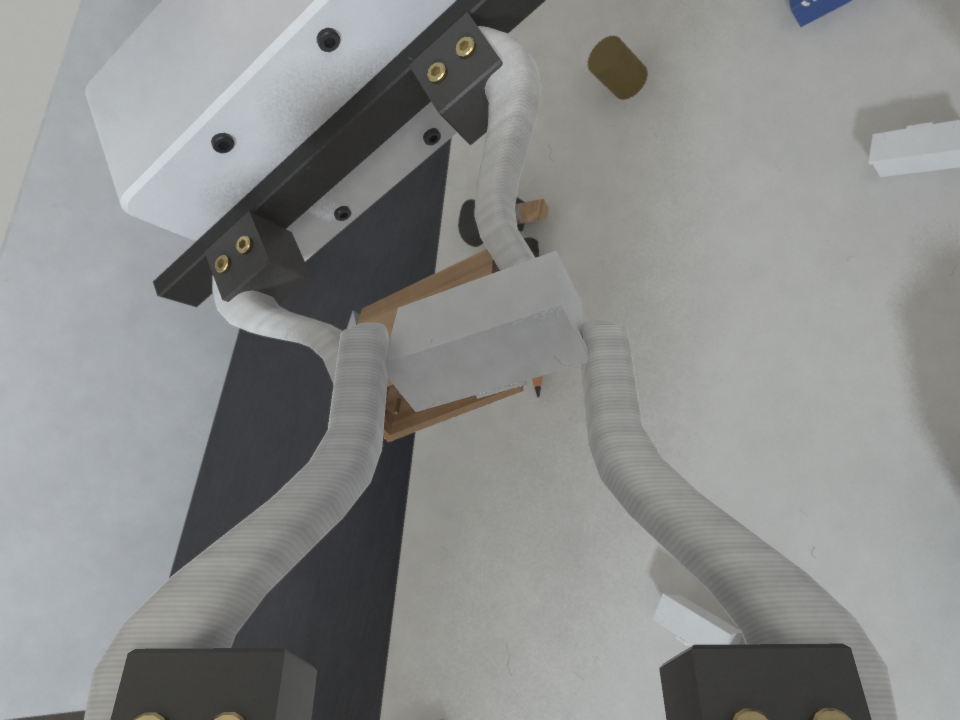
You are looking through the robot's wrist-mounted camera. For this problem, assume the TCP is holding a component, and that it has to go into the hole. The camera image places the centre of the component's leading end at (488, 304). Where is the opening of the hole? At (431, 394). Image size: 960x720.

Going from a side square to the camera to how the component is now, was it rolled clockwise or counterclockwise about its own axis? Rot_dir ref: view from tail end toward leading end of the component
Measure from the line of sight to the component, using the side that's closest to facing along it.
Counterclockwise
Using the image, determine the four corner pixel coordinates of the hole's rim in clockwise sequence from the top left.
(356, 399), (479, 348), (509, 389), (389, 435)
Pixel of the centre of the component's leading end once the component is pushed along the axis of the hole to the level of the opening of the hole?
(490, 283)
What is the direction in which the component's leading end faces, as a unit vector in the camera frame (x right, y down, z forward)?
[0.08, -0.69, 0.71]
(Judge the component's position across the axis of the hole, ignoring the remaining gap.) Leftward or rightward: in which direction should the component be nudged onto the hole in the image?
Leftward
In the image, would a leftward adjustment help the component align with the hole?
Yes
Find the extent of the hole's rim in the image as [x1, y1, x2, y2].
[356, 348, 509, 435]
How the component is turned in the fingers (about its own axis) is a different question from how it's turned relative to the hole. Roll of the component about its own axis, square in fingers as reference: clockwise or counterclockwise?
Counterclockwise
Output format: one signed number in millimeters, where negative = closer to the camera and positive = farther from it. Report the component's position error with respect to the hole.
-27.7
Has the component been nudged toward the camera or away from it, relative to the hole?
Toward it
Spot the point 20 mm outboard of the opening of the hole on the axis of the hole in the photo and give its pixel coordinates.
(418, 472)
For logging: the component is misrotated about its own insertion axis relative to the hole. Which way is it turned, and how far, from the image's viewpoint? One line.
clockwise 4 degrees
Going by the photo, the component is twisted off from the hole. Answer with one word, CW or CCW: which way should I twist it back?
CCW
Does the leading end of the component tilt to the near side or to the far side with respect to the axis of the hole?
Near side
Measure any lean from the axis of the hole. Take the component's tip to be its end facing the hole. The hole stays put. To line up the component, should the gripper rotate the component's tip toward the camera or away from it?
Rotate the tip 4° away from the camera.
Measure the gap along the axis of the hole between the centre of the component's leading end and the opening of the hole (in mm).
6.0
